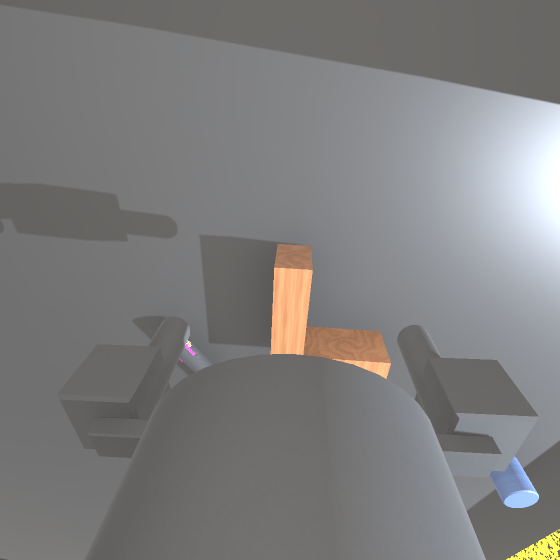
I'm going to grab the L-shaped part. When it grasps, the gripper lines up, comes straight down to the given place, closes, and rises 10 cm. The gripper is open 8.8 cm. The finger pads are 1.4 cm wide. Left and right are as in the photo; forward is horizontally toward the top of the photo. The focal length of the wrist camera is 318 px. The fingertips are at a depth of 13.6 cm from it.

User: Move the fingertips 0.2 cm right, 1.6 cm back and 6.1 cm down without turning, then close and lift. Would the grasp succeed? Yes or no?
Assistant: Yes

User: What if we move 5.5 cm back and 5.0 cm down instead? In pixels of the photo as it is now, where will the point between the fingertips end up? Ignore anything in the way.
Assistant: (292, 347)

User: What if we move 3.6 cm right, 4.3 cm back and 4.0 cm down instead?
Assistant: (351, 347)

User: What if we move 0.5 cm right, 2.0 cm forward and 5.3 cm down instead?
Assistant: (304, 239)

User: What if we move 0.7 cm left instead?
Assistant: (275, 331)

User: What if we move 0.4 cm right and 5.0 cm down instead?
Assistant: (301, 274)

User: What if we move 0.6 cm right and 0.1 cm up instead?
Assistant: (305, 333)

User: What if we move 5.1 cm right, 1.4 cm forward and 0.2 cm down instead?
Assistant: (419, 304)
